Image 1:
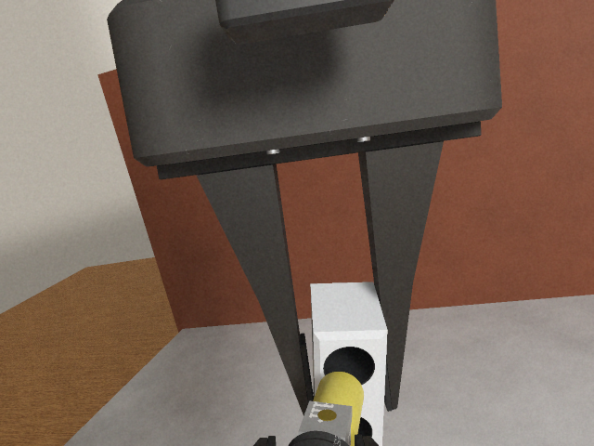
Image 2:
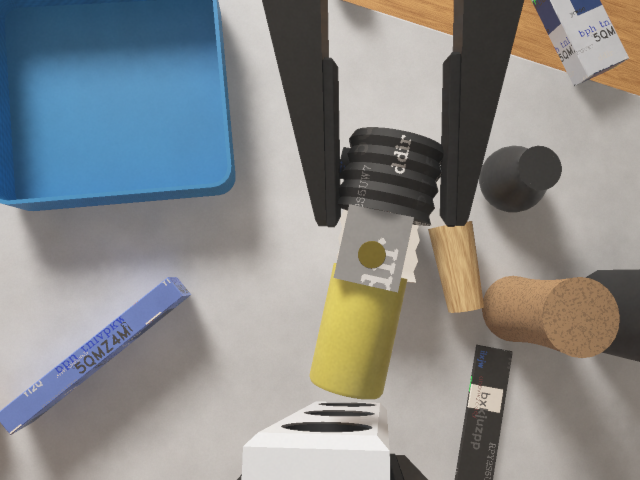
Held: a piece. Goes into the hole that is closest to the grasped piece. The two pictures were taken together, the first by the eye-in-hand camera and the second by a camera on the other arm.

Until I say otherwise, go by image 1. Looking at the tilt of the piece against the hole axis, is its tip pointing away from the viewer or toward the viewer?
away
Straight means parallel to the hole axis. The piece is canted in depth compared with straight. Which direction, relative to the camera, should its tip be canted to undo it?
Toward the camera
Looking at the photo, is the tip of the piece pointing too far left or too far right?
It's pointing too far right.
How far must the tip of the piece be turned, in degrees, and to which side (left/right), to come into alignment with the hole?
12 degrees, left
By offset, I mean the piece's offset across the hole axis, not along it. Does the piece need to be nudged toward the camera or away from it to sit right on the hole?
Toward it
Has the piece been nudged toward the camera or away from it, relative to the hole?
Away from it
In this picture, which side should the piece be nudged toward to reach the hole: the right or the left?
It should be nudged toward the right.
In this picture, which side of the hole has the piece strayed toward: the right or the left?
It has strayed toward the left.
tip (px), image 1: (341, 391)
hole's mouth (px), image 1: (349, 367)
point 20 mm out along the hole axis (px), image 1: (354, 404)
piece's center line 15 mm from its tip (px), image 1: (335, 414)
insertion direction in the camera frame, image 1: [0.00, -0.39, 0.92]
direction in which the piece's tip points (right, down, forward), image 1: [0.23, -0.21, 0.95]
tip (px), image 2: (345, 386)
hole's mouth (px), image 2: (326, 426)
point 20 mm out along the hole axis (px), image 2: (327, 336)
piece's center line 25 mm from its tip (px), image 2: (367, 282)
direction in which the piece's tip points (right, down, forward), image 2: [-0.21, 0.98, -0.02]
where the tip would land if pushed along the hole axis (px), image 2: (345, 425)
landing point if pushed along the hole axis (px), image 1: (339, 376)
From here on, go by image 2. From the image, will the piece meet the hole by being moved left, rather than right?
Yes
